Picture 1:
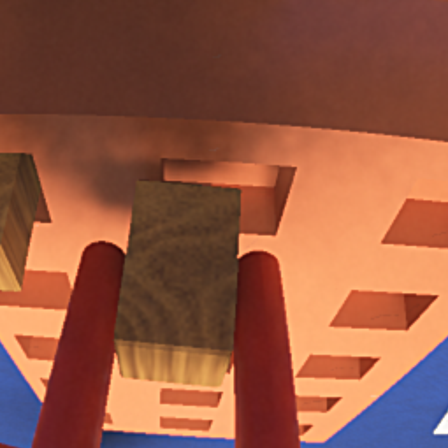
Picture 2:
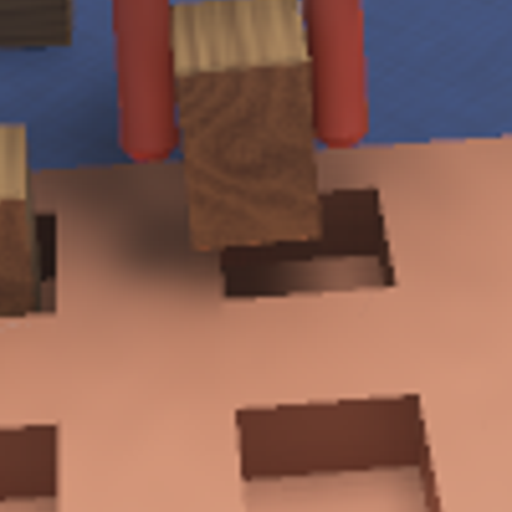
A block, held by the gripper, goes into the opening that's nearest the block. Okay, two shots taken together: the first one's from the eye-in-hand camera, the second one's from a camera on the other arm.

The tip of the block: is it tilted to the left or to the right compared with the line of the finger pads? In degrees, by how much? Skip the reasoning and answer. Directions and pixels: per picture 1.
Right, 2°
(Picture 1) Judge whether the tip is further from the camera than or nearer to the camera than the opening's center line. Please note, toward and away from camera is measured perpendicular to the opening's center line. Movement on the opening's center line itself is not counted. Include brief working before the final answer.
Picture 1: tip at [187, 209], opening at [223, 200]
Picture 2: tip at [253, 209], opening at [303, 242]
Let g be the gap along the axis, d the offset away from picture 1's camera, and s the offset to the right in picture 1
s ≈ -5.9 mm
In picture 1 it looks 1.7 mm out along the axis: 0.83 g + 0.56 d + 0.02 s = 1.7
In picture 2 it looks 4.3 mm out along the axis: 0.8 g - 0.59 d + 0.07 s = 4.3
Solving: g = 4.0 mm, d = -2.6 mm
Answer: Nearer
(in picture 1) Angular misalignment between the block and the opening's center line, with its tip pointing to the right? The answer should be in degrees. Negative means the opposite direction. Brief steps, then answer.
Tip at [187, 209]
20 mm back along its center line: [176, 324]
If it were straight, that would be at [180, 325]
The difference has a component of 4.8 px to the left
At about 6.82 px/mm, that's 4.8 / 6.82 = 0.7 mm
Its back end leans asin(0.7 / 20) = 2° that way, so its tip points to the right
Answer: 2
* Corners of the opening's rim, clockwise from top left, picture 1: [160, 158], [297, 166], [276, 236], [160, 229]
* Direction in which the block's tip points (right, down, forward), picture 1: [0.14, -0.89, 0.44]
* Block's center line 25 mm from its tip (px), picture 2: [238, 41]
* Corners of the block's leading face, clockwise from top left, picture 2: [191, 182], [305, 170], [316, 238], [197, 250]
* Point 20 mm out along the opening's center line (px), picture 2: [299, 109]
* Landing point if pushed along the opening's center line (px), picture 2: [254, 234]
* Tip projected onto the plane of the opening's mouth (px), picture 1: [188, 190]
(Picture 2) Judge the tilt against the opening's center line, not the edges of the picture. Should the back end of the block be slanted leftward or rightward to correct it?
It should be slanted rightward.
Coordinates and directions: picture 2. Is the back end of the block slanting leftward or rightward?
It slants leftward.
